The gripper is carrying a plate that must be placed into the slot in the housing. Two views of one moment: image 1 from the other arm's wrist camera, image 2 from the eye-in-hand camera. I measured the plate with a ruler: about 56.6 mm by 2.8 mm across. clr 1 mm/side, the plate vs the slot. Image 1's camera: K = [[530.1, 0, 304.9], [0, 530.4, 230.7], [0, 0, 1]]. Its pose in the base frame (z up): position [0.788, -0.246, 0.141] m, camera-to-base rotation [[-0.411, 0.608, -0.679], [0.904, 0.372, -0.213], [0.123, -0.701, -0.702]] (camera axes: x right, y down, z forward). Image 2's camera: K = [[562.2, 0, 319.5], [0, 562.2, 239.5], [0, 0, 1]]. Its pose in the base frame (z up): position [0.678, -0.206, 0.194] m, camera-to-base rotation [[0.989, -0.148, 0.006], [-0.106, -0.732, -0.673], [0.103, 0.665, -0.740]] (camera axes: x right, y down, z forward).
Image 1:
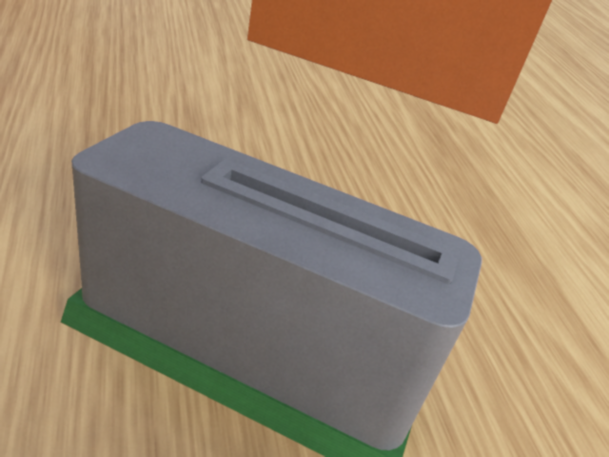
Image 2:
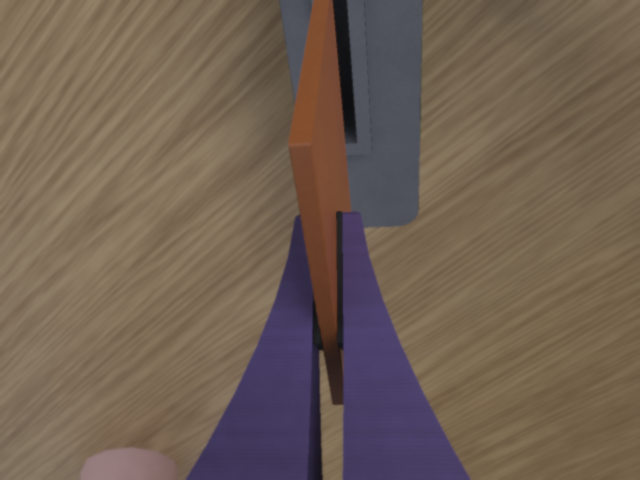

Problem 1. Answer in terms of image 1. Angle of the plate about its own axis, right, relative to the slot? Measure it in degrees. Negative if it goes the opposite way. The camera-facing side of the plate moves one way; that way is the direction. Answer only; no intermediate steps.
0
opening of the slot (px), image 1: (328, 213)
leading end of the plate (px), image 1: (367, 78)
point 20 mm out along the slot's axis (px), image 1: (347, 143)
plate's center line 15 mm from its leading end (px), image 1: (386, 5)
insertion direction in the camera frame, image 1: [-0.19, 0.79, 0.58]
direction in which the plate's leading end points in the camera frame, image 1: [-0.19, 0.79, 0.58]
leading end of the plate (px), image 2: (336, 118)
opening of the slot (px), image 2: (341, 50)
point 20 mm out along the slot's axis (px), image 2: (339, 86)
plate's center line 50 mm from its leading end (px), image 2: (325, 287)
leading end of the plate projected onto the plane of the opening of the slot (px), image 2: (341, 47)
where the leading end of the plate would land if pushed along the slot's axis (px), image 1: (331, 214)
